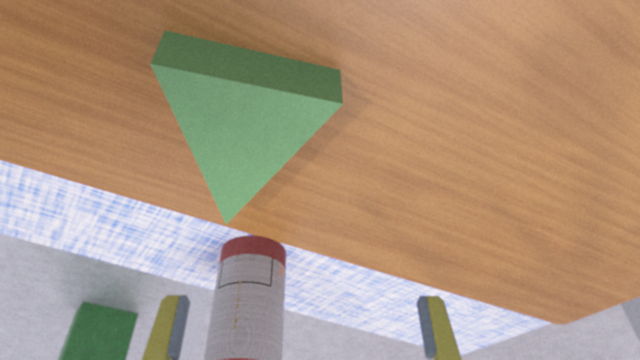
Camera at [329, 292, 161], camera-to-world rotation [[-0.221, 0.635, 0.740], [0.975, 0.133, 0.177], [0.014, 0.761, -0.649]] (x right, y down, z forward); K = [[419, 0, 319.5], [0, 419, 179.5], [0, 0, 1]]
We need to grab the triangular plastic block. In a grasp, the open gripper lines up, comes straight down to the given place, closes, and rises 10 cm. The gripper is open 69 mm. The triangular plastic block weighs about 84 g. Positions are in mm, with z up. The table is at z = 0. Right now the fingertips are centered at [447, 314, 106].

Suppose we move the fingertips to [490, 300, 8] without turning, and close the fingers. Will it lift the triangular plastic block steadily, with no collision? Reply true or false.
true

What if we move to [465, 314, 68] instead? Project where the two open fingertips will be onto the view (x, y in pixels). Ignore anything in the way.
[208, 225] and [383, 226]

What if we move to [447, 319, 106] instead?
[204, 299] and [430, 299]
